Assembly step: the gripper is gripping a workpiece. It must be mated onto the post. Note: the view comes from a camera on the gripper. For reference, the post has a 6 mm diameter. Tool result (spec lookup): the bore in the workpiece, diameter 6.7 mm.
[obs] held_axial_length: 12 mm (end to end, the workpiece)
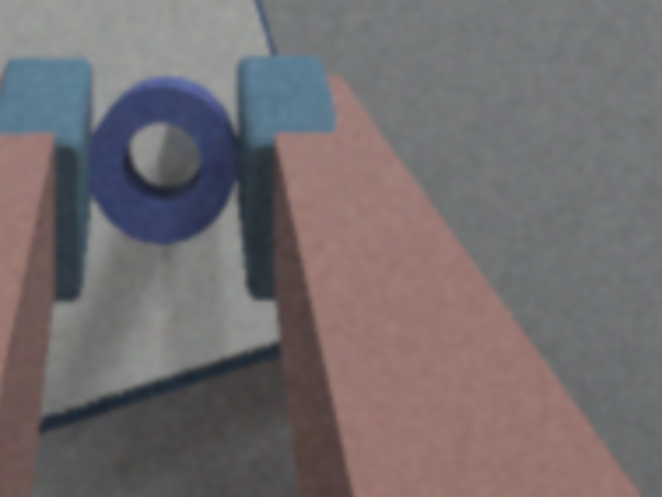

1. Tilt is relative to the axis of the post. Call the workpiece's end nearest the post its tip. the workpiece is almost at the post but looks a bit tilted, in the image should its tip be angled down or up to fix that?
its tip should be angled down.
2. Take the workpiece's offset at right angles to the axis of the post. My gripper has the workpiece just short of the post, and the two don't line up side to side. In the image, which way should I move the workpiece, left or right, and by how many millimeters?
Right, 3 mm
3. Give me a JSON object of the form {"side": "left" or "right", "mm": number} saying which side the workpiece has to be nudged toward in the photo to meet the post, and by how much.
{"side": "right", "mm": 3}
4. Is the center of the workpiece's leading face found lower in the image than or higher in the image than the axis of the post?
Lower
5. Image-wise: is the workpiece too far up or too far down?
Too far down
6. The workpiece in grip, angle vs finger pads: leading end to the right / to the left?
Right
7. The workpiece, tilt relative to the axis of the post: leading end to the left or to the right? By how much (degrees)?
4 degrees right
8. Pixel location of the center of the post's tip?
[196, 132]
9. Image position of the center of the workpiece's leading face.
[167, 148]
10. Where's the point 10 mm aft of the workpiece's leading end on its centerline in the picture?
[163, 161]
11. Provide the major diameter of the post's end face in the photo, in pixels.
64
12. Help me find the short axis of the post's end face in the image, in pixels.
61
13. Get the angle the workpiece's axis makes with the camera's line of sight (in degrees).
7
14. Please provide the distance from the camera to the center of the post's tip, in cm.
18.0 cm
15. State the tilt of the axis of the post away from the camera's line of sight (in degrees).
9
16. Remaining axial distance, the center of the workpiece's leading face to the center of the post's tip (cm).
Unclear from nearly end-on: probably 0 to 1.6 cm. A look from the side would settle it.
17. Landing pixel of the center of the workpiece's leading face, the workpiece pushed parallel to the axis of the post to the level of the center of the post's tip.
[164, 161]
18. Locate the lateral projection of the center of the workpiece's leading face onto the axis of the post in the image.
[201, 118]
